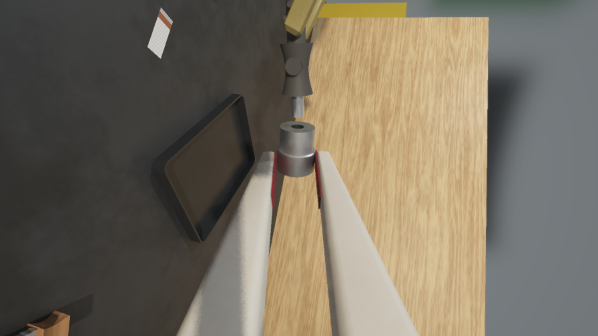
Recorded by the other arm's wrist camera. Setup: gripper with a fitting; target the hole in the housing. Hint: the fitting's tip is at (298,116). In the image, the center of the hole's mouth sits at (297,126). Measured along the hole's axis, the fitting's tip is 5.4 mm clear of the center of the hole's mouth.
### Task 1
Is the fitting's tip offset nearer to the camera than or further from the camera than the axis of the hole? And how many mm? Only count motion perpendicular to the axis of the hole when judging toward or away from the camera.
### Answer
Further, 2.1 mm
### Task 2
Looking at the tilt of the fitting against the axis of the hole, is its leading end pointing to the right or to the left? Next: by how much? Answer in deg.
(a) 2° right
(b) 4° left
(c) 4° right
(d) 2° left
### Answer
c
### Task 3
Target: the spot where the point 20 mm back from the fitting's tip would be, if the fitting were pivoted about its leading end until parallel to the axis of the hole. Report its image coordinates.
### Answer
(300,79)
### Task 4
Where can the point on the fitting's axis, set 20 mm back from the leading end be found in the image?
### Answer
(297,79)
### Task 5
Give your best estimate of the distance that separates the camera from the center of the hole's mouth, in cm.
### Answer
13.7 cm
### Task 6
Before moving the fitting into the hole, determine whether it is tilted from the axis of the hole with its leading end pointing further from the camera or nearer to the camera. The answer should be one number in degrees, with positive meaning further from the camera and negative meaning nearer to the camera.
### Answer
0
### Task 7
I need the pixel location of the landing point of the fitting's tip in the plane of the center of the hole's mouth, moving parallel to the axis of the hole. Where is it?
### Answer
(297,125)
